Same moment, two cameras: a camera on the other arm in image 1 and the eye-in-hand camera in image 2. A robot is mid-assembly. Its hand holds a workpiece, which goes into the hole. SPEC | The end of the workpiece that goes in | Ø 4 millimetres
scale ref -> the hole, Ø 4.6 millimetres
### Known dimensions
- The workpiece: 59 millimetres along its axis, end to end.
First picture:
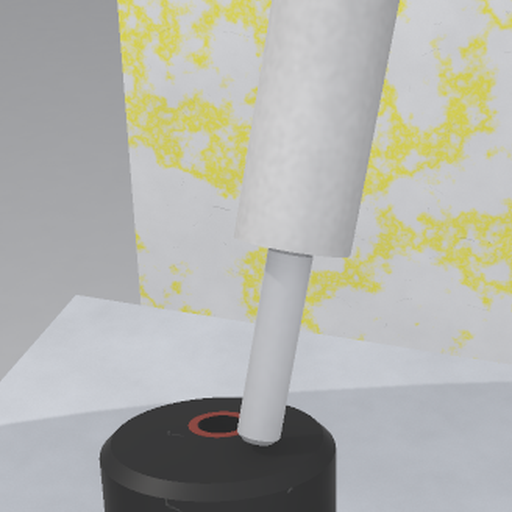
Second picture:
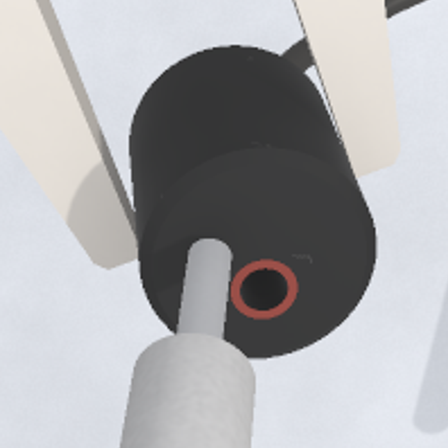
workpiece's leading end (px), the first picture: (257, 440)
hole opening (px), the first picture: (220, 424)
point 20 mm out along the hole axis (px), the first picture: (210, 221)
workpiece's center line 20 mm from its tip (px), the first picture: (295, 223)
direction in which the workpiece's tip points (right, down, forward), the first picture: [-0.15, 0.96, 0.25]
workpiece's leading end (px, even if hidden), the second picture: (210, 252)
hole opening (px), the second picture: (264, 289)
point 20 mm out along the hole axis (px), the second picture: (291, 404)
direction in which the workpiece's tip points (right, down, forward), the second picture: [0.12, -0.67, 0.73]
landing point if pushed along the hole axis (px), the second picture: (209, 248)
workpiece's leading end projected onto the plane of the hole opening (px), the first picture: (257, 448)
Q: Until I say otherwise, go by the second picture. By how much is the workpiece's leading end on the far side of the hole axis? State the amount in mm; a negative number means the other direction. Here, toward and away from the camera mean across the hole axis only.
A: -5.6
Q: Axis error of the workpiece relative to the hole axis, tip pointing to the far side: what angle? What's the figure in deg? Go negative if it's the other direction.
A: -8
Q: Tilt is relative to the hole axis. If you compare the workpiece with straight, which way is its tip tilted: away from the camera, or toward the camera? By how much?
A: Toward the camera, 8 degrees
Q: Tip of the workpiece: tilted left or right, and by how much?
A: Right by 11°
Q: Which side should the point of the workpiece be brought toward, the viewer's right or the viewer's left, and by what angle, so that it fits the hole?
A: The viewer's left, 11°
